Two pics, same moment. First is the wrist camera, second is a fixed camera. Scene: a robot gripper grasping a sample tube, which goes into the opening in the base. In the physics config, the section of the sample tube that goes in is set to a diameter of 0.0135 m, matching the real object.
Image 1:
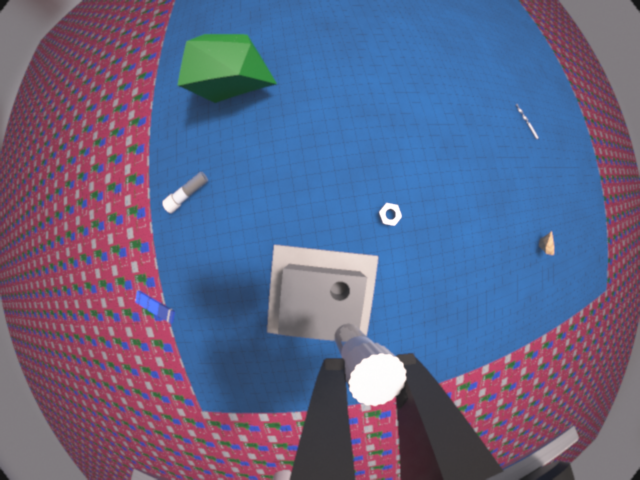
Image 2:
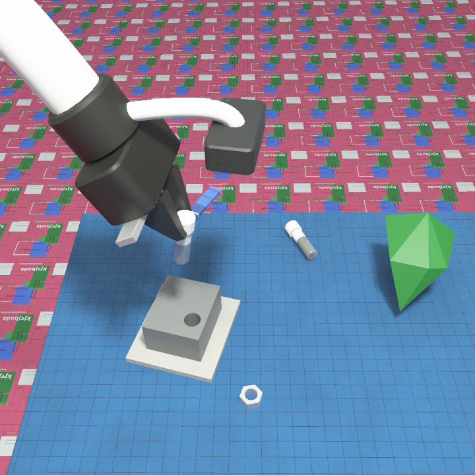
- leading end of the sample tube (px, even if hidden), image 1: (347, 336)
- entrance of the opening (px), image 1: (340, 291)
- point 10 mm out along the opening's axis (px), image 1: (341, 294)
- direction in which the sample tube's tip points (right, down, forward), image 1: [-0.05, 0.15, 0.99]
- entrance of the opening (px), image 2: (192, 319)
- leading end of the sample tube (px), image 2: (181, 259)
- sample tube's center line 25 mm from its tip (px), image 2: (183, 241)
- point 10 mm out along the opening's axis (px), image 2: (191, 313)
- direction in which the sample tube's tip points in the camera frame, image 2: [-0.13, 0.64, 0.75]
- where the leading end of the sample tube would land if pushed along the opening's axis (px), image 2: (188, 316)
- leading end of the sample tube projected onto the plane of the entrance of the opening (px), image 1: (336, 296)

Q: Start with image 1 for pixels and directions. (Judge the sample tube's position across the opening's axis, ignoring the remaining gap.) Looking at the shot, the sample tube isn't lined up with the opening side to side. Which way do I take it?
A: Right

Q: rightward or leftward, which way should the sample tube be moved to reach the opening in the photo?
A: rightward

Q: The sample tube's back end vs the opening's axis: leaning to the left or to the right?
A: right

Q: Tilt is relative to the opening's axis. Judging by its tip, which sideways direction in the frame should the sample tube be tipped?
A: Right

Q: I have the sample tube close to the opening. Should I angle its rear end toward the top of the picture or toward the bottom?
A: Bottom

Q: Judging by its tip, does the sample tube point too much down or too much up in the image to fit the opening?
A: down

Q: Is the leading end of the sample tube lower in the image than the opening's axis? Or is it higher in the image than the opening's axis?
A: lower
